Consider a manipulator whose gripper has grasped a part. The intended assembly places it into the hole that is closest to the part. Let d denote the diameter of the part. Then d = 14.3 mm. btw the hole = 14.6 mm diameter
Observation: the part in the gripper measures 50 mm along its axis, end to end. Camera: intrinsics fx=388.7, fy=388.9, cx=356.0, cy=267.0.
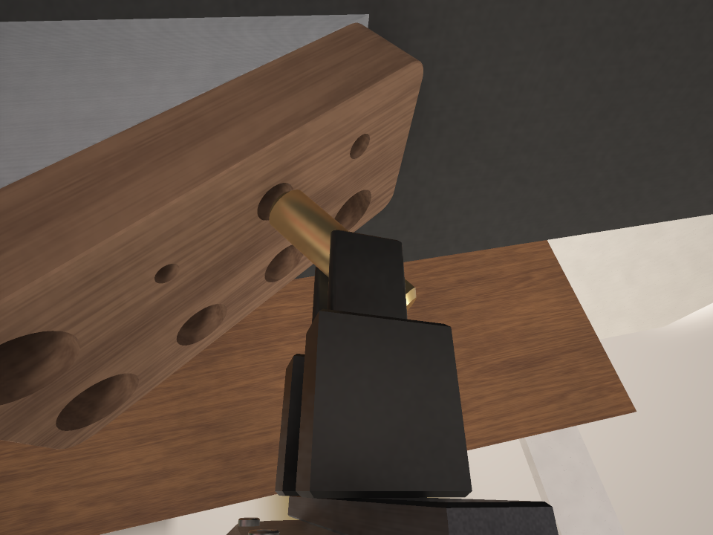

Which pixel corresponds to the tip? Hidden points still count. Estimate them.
(282, 204)

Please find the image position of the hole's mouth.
(275, 202)

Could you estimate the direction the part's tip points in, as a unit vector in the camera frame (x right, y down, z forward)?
[-0.73, -0.63, 0.27]

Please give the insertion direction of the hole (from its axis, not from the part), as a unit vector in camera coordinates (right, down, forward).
[-0.71, -0.64, 0.30]

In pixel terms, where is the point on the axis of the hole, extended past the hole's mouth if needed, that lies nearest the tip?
(282, 208)

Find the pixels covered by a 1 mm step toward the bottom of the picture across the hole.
3.1

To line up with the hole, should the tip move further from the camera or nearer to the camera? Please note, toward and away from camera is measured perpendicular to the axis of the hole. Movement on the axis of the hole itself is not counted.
Further

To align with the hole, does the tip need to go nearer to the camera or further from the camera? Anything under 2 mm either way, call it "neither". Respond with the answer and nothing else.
neither

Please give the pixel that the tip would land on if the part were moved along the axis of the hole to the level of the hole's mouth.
(275, 198)

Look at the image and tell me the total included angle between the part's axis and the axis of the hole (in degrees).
2
